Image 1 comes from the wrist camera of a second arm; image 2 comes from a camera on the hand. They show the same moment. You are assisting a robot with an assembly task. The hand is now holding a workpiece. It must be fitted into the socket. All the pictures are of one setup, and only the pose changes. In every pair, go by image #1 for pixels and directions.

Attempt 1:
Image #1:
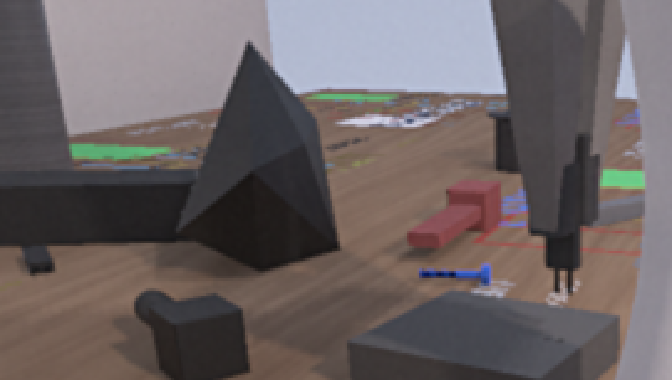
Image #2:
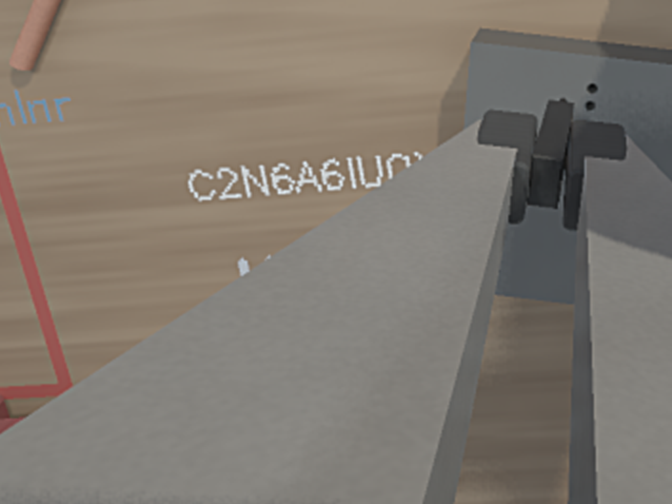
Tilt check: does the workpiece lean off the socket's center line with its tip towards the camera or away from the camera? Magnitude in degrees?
towards, 2.6°
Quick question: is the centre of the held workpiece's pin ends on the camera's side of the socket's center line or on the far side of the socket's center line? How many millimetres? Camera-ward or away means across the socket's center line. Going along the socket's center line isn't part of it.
far side, 5 mm
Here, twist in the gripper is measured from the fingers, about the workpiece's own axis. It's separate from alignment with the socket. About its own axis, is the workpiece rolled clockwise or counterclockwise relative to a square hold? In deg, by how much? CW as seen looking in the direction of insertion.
0.0°
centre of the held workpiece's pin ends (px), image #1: (563, 293)
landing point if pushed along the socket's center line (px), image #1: (563, 332)
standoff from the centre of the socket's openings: 11 mm

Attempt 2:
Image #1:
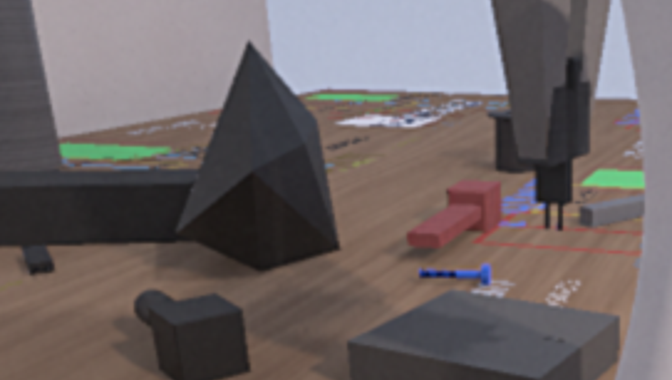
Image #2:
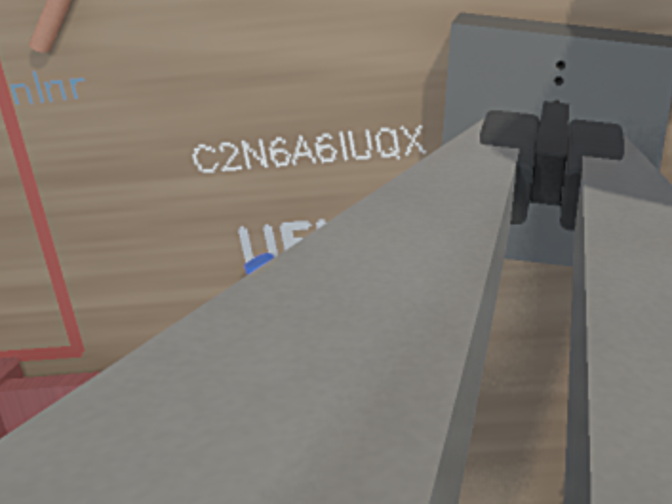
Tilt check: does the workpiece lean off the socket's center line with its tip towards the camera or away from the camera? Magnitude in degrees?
0.0°
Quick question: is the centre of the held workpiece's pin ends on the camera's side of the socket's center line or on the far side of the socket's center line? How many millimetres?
0 mm
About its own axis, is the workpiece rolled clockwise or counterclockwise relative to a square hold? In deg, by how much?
0.0°
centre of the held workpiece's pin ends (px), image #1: (553, 229)
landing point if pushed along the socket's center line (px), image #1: (553, 338)
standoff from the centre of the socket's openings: 28 mm

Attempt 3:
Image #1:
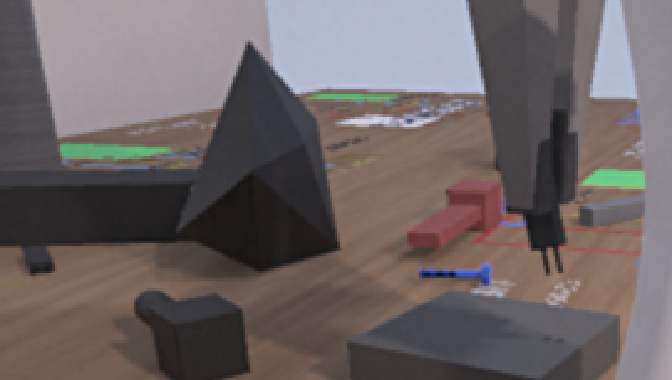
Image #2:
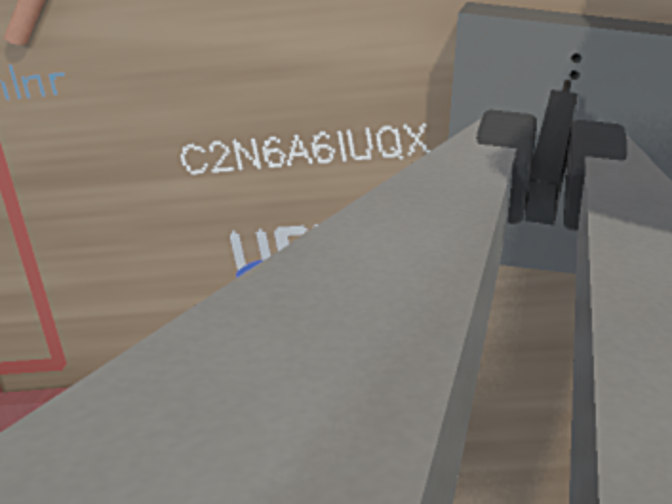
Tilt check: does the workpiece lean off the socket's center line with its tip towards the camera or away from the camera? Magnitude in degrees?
towards, 10.6°
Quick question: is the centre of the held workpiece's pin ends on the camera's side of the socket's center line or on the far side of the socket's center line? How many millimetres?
far side, 1 mm
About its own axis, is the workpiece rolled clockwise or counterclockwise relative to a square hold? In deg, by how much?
counterclockwise, 0.5°
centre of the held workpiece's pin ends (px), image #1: (554, 273)
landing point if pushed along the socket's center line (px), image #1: (554, 337)
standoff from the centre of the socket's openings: 17 mm
